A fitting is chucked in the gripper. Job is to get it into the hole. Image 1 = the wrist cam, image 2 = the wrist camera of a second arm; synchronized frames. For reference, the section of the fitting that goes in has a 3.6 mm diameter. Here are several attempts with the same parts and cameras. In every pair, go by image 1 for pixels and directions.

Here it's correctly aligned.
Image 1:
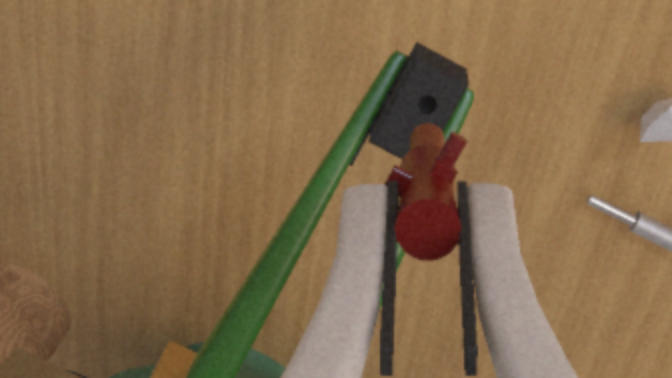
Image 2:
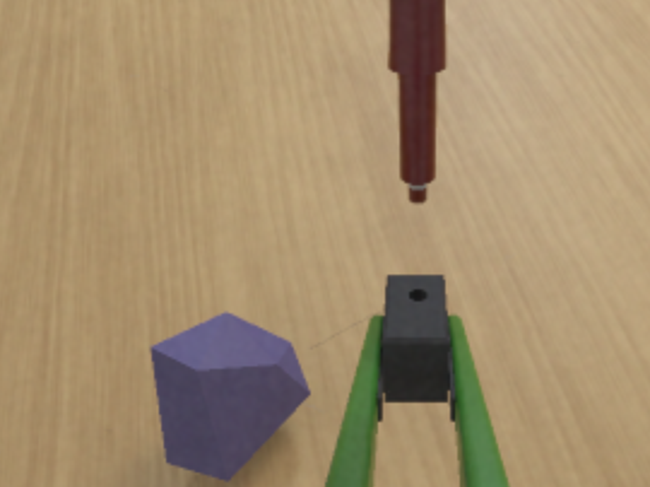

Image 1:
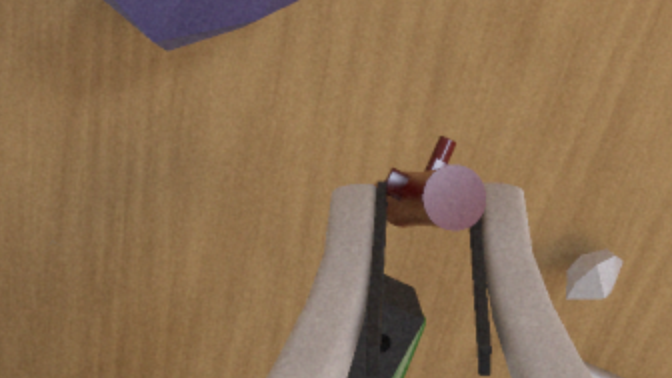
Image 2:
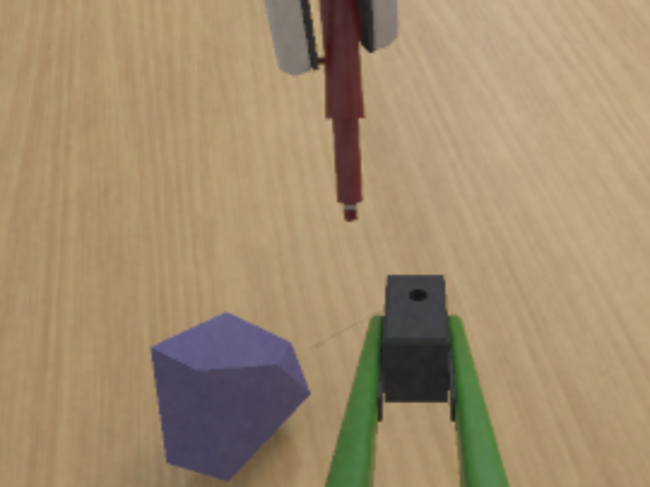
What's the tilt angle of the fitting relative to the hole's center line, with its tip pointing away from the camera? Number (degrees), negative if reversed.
16
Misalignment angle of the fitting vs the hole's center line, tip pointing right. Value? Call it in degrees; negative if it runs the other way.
-12
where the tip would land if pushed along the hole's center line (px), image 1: x=370, y=196
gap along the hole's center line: 2.5 mm

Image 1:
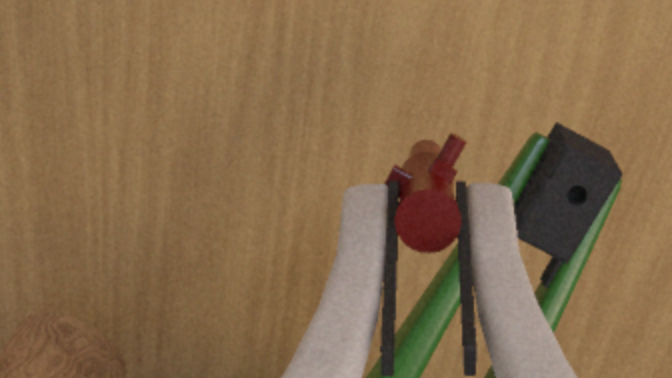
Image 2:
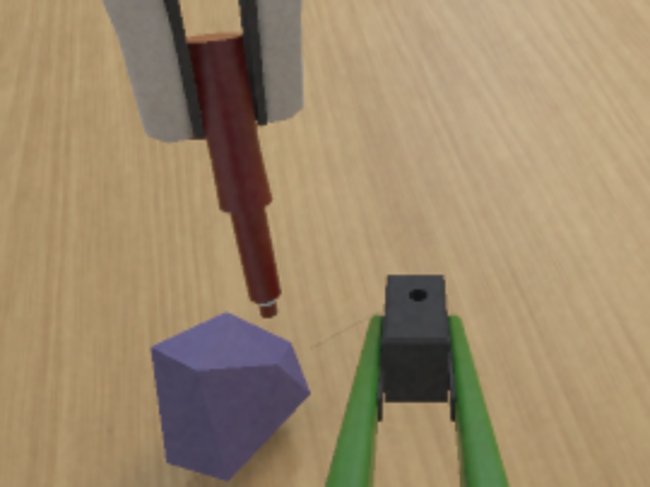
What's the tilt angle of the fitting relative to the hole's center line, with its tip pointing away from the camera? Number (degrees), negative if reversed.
5
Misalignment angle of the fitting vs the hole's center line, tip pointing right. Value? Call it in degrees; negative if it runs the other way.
-1
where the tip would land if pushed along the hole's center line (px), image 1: x=426, y=151
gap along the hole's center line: 0.3 mm
